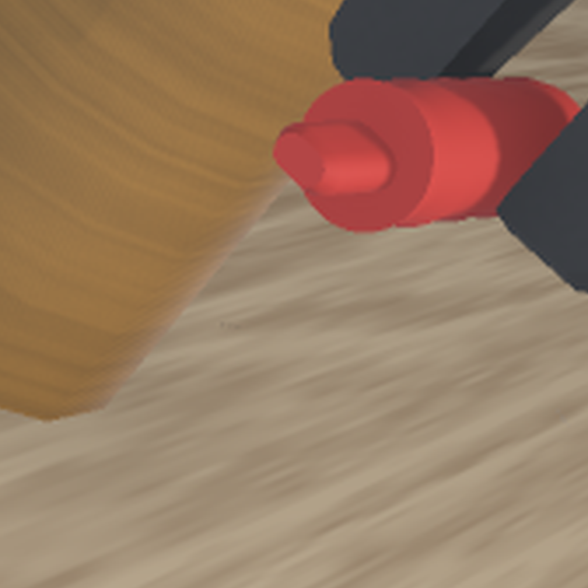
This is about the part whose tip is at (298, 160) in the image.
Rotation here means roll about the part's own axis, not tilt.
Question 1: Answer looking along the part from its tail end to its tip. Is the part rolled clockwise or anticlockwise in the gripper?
anticlockwise
